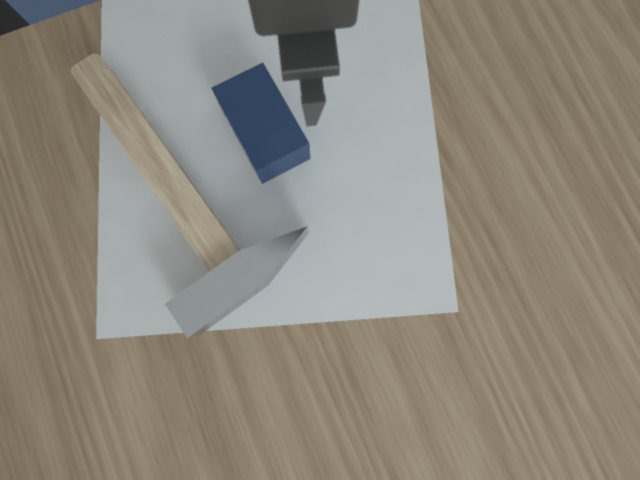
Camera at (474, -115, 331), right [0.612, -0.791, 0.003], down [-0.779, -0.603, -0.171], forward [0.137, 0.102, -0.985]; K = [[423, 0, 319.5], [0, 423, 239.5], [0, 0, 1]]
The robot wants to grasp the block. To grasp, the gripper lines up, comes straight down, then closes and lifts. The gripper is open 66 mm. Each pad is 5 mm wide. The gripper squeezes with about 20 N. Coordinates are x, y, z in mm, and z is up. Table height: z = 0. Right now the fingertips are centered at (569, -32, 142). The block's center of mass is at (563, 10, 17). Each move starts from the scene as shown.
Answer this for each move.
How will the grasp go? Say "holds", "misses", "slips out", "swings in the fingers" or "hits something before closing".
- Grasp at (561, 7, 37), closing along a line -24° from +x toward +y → misses
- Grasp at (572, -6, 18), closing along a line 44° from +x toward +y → slips out
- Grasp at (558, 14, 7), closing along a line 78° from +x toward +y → hits something before closing
